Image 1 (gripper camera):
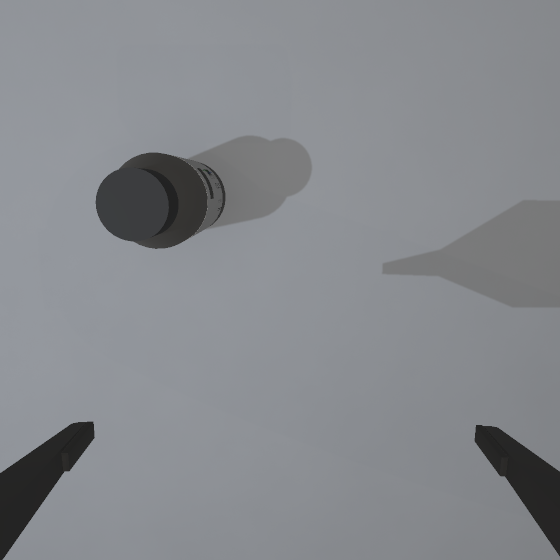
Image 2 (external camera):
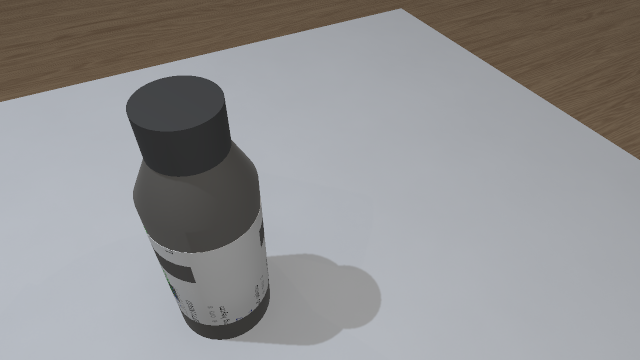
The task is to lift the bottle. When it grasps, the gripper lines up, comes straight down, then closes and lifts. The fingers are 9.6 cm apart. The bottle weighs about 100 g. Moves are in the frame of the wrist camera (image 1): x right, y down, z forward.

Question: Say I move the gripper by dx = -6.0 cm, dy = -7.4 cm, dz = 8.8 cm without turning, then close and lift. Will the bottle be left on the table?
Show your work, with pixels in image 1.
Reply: Open fingertips: [33, 197] and [254, 198]
Their height above the table: 9.0 cm
Way in: clear.
The fingers overlap it by 2.6 cm from their tips.
Width at the pads: 3.4 cm
Once gripped, the pads press on it about 25° from head-on.
Weight: about 100 g
Center of mass: [171, 199], 0.2 cm horizontally from the middle of where it's gripped
The pads can hold that.
Answer: No.

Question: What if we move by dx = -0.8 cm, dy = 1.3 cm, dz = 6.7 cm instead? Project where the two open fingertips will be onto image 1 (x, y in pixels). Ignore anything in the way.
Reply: [139, 409] and [384, 411]

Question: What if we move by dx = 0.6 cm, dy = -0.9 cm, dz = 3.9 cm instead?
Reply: [156, 365] and [443, 367]

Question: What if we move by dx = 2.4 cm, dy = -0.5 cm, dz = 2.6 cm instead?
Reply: [205, 385] and [518, 387]

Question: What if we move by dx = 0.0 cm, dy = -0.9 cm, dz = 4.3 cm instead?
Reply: [142, 362] and [423, 365]

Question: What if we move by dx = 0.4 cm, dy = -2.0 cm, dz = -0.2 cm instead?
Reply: [106, 352] and [493, 355]

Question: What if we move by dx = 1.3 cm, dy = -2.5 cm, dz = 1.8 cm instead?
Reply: [164, 323] and [496, 326]
